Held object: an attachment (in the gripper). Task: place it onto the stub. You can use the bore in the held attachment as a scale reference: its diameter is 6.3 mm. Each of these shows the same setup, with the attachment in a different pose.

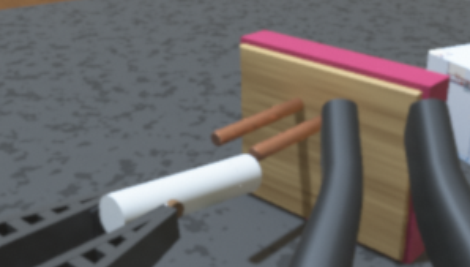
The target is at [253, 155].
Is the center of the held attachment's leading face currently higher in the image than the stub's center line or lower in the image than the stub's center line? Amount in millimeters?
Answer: 5.0 mm lower

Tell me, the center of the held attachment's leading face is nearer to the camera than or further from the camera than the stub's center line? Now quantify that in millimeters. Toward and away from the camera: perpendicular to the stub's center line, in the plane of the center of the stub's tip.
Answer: 3.6 mm further
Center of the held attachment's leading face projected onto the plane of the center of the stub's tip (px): [253, 170]

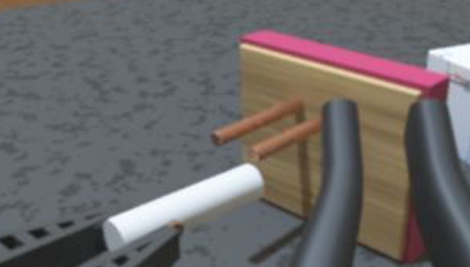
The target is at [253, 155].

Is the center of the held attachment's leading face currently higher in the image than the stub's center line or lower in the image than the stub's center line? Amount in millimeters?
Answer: 8.5 mm lower

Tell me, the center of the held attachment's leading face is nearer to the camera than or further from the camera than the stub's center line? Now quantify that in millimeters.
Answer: 6.6 mm further

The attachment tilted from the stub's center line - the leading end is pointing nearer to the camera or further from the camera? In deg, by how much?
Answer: 4° nearer
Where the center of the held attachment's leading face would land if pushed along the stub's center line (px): [253, 181]

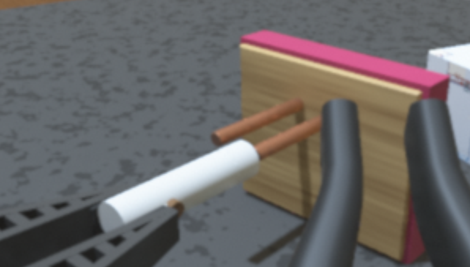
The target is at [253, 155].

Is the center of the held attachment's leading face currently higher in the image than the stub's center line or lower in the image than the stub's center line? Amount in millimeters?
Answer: 0.0 mm

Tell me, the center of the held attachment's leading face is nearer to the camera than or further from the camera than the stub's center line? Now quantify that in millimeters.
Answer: 0.0 mm

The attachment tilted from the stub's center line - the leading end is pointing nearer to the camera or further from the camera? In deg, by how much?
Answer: 0°
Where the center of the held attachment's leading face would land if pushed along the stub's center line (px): [253, 155]
